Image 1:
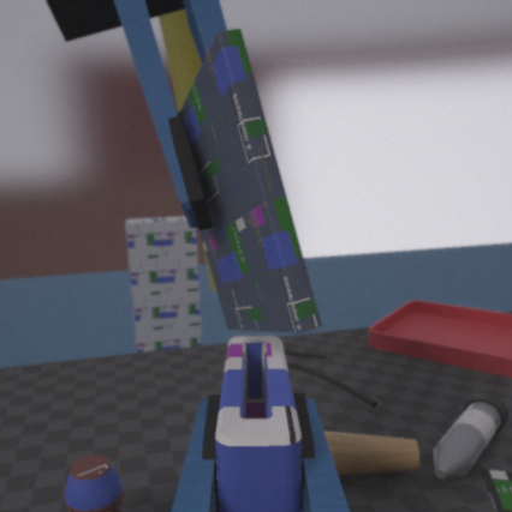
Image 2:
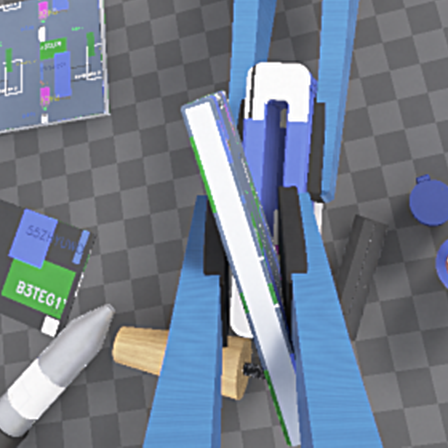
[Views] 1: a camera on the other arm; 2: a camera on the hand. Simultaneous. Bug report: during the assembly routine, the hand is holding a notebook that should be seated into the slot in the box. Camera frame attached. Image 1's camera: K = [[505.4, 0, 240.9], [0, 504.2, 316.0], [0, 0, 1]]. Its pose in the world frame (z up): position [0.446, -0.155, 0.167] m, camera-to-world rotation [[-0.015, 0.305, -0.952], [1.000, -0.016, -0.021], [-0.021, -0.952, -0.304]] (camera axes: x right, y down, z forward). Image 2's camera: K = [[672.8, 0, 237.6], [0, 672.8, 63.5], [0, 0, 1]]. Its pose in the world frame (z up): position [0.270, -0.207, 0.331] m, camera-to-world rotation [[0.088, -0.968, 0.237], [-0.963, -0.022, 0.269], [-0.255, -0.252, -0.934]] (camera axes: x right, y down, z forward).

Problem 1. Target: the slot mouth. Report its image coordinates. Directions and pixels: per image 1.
[254, 371]
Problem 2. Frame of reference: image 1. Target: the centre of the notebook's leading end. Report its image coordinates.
[265, 328]
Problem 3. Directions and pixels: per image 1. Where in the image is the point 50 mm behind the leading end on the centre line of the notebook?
[226, 188]
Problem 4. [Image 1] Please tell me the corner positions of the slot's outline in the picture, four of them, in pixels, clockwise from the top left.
[244, 340], [263, 340], [269, 417], [242, 418]
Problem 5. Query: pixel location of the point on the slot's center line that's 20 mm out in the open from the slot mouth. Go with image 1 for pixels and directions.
[254, 317]
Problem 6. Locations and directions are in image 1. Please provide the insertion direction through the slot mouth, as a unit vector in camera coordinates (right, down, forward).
[0.02, 0.97, 0.25]
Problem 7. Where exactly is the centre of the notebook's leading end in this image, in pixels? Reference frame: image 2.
[248, 199]
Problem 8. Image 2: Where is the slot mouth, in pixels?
[270, 204]
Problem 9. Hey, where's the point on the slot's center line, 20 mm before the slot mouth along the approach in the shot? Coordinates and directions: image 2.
[257, 204]
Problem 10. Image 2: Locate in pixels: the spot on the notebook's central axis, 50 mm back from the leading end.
[248, 233]
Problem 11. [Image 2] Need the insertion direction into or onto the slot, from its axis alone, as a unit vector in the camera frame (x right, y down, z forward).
[0.26, 0.20, 0.95]
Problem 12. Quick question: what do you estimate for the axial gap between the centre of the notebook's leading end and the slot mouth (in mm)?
16.6 mm
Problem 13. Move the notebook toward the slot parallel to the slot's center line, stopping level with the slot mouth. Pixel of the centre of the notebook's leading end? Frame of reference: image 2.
[259, 199]
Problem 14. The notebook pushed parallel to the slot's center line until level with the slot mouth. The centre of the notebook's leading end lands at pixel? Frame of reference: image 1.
[266, 372]
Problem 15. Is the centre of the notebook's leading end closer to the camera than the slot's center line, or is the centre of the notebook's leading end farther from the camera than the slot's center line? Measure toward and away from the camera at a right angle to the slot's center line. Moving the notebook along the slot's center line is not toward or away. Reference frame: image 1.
Closer
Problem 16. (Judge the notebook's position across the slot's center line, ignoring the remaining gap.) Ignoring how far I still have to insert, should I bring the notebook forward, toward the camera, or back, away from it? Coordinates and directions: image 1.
I should bring it back.
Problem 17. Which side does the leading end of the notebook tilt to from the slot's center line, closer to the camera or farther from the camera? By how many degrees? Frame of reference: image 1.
Closer, 9.5°
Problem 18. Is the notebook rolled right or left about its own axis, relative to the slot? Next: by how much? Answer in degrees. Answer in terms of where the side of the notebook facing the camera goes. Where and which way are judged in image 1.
Right, 20.7°
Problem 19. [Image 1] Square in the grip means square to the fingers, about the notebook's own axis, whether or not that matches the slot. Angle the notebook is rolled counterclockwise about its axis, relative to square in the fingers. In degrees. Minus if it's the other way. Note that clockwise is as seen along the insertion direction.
16.3
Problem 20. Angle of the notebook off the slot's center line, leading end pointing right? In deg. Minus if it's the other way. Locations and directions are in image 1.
14.9
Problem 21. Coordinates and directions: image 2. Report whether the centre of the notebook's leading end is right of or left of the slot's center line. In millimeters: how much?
Left, 4.0 mm
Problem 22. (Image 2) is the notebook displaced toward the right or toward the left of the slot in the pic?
toward the left
